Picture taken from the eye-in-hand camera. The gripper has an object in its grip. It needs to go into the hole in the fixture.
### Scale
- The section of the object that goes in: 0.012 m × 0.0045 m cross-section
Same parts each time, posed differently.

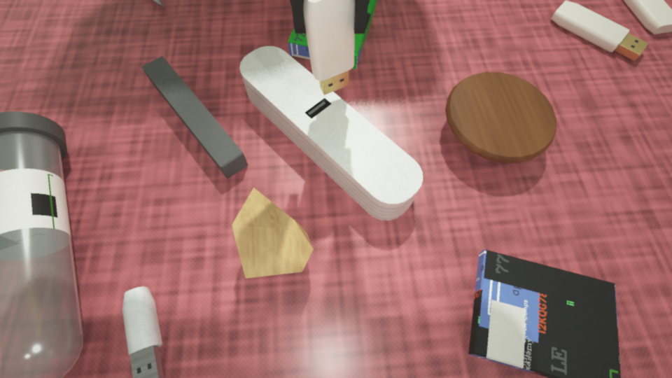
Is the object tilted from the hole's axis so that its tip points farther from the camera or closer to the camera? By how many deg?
Farther, 7 degrees
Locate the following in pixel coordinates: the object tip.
[334, 86]

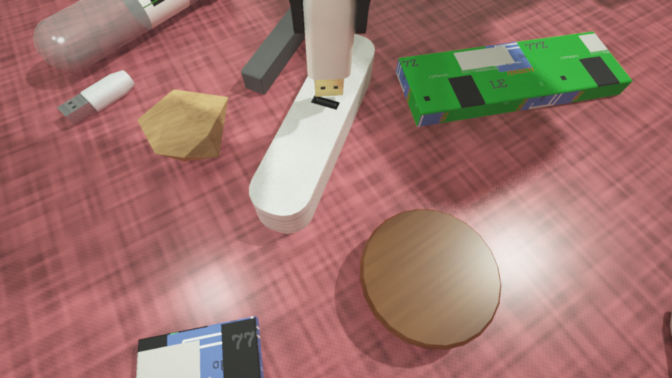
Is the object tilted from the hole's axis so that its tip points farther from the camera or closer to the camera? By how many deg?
Farther, 4 degrees
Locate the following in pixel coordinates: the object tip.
[328, 92]

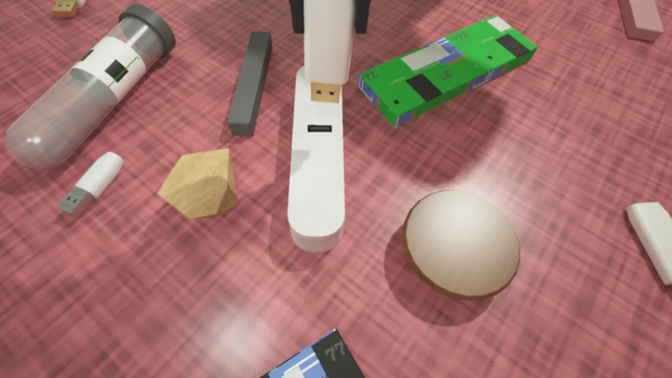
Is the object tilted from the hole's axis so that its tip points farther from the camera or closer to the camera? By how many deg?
0 degrees
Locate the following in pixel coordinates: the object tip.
[325, 98]
